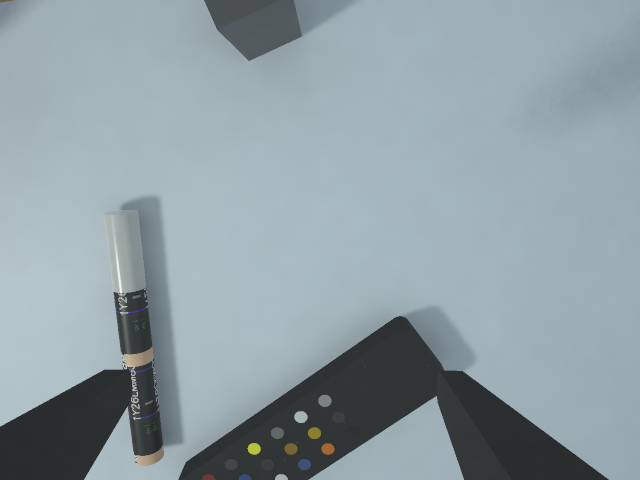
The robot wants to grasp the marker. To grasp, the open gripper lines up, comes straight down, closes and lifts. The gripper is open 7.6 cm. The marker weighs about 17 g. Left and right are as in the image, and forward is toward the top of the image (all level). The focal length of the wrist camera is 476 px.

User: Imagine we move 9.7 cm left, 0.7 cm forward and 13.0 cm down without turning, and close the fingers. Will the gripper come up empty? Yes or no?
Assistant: No

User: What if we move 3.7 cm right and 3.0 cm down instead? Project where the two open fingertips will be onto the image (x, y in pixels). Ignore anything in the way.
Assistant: [288, 333] and [534, 334]

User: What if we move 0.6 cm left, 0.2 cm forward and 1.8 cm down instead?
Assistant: [137, 341] and [403, 342]

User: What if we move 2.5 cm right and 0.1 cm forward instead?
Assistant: [232, 377] and [539, 378]

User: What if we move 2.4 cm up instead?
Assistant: [85, 440] and [464, 442]
